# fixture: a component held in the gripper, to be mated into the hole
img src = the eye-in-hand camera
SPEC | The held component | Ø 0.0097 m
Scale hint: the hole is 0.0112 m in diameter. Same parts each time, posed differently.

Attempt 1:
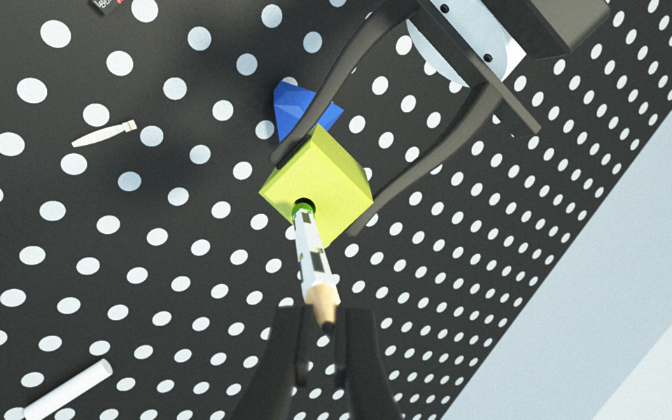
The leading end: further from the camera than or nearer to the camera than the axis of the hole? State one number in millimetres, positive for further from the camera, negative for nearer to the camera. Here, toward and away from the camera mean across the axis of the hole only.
-1
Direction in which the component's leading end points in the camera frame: [-0.11, -0.20, 0.97]

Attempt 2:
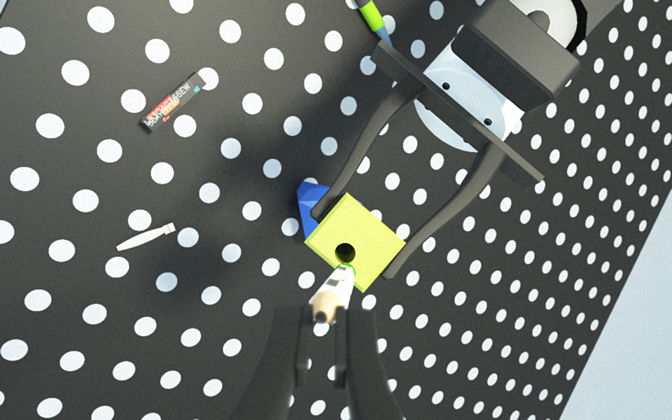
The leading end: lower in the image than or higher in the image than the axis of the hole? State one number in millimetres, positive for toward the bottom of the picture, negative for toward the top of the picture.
5
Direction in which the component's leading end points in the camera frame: [0.07, 0.06, 1.00]

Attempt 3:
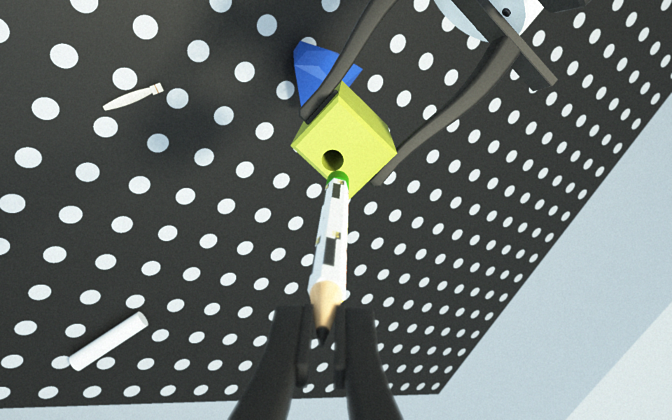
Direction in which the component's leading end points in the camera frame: [0.04, -0.34, 0.94]

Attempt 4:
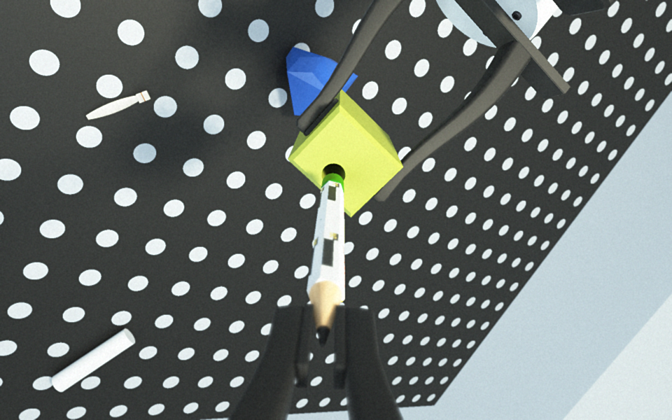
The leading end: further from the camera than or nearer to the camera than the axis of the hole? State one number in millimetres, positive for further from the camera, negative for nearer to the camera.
0
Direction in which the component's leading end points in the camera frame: [0.02, -0.33, 0.95]

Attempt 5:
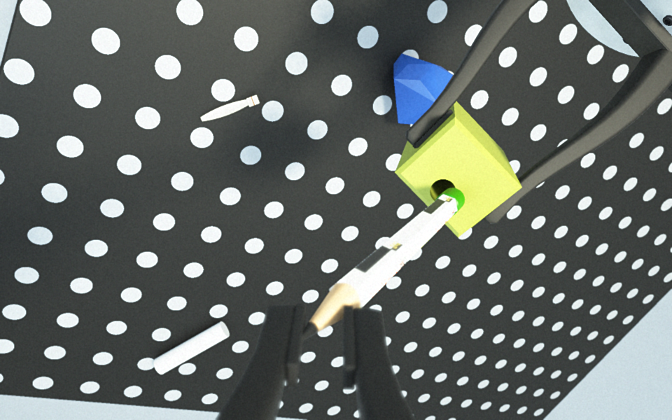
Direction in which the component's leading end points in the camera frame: [0.48, -0.26, 0.84]

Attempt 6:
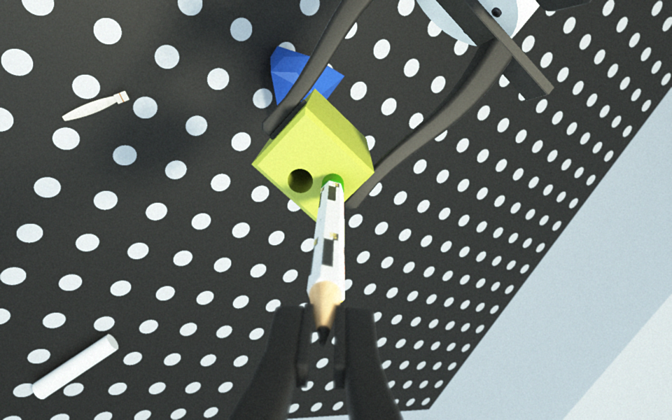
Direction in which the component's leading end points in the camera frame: [0.02, -0.33, 0.95]

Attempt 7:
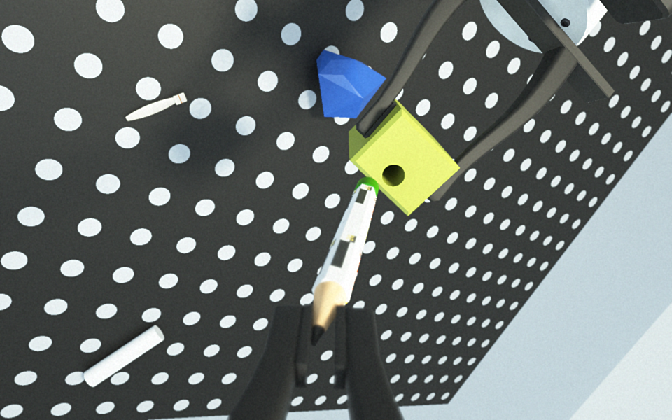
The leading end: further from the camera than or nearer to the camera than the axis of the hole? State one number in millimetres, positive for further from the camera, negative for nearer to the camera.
-5
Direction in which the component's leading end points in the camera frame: [0.16, -0.31, 0.94]

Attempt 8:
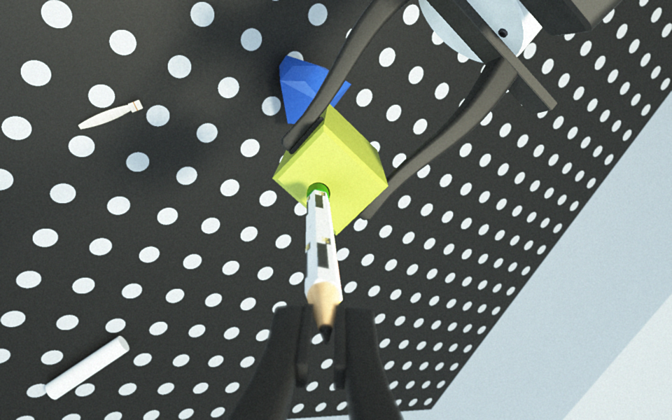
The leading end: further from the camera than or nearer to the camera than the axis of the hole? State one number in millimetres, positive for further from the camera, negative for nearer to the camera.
-4
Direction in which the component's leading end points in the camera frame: [-0.05, -0.29, 0.96]
